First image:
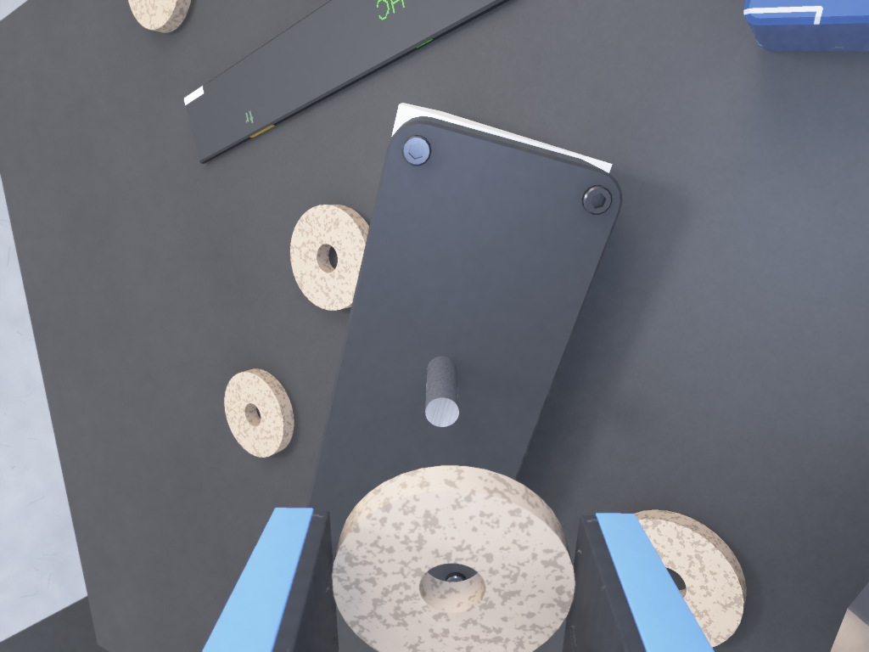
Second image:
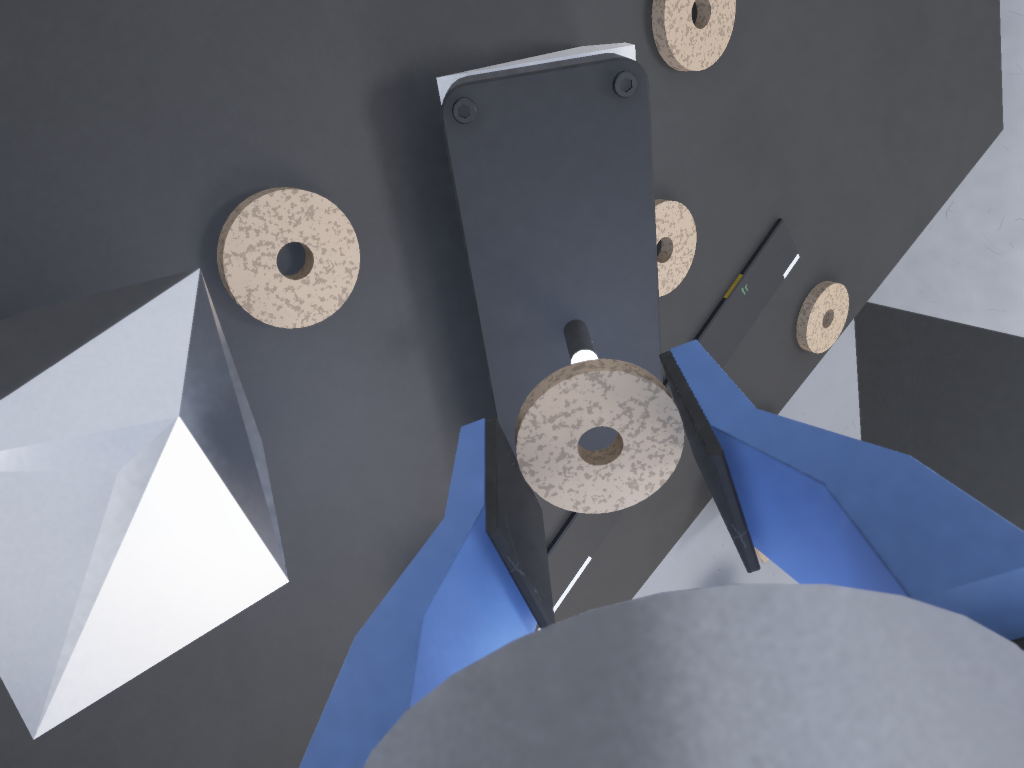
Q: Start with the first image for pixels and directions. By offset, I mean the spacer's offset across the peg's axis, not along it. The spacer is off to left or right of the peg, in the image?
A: Right

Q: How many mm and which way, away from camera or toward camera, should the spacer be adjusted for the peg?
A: 2.9 mm toward the camera.

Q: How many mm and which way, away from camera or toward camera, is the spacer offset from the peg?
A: 2.9 mm away from the camera.
